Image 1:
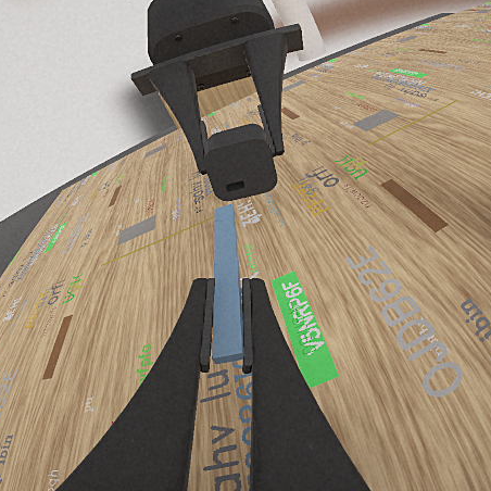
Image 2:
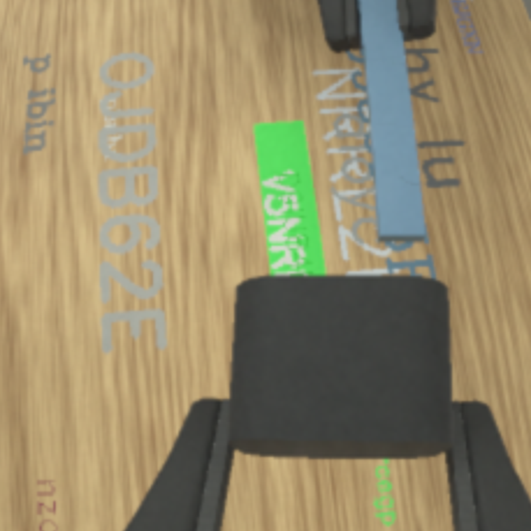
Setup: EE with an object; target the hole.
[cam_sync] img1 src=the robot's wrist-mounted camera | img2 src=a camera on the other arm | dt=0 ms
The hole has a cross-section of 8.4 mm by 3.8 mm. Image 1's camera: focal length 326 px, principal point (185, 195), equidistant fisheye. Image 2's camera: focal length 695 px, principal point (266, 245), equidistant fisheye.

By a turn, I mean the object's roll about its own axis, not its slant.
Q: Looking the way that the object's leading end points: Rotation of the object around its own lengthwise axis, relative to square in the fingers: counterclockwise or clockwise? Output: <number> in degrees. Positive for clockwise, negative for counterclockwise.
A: -19
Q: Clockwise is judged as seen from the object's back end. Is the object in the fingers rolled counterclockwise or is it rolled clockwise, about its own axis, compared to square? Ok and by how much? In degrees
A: counterclockwise, 19°
